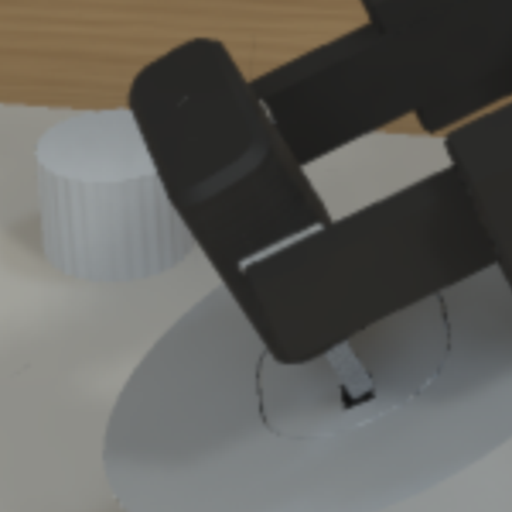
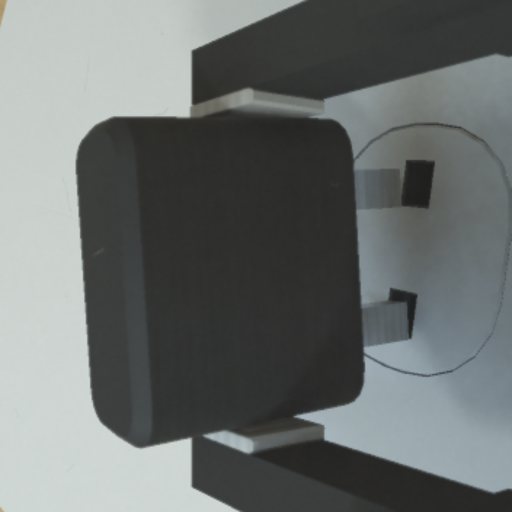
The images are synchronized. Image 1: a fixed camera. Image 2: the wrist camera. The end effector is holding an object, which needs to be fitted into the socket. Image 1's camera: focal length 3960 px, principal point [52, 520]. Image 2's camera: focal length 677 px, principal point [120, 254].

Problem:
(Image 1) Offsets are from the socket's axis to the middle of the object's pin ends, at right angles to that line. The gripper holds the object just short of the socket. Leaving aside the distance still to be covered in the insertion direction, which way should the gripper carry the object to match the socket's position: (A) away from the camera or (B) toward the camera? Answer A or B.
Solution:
A

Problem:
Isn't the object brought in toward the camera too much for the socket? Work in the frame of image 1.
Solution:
Yes

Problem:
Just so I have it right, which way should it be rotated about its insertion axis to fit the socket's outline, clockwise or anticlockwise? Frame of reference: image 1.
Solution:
Clockwise

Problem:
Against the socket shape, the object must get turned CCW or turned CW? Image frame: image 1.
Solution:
CW

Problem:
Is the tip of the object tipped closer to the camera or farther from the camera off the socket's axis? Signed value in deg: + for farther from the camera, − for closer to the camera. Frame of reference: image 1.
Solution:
+4

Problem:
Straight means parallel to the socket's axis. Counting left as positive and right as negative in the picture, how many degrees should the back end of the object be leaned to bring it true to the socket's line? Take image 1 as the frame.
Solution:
-6°

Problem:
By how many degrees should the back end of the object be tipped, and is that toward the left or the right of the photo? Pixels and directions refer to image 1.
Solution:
6°, toward the right.

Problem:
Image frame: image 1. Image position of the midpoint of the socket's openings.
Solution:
[352, 357]

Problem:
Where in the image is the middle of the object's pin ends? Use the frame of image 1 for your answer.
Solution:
[344, 350]

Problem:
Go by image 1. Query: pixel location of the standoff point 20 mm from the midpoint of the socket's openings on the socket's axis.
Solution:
[305, 260]

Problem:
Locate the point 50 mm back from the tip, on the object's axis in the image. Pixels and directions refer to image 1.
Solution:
[201, 128]

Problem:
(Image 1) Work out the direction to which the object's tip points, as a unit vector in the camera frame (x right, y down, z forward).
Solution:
[0.49, 0.67, 0.55]

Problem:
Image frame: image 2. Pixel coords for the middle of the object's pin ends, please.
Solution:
[397, 254]

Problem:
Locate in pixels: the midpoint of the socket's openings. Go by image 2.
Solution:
[408, 249]

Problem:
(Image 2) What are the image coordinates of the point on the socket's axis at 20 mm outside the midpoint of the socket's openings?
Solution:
[323, 248]

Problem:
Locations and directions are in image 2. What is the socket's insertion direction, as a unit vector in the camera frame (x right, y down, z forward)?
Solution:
[0.87, 0.00, 0.50]

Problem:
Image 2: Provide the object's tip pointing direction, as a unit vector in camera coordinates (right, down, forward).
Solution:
[0.91, -0.07, 0.41]

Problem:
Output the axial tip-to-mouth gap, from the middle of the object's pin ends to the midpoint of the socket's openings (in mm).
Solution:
2.2 mm

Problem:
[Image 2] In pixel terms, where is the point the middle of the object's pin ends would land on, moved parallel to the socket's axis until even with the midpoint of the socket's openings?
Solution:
[405, 254]

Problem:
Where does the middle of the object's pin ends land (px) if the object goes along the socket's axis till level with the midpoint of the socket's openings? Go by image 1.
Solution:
[350, 361]
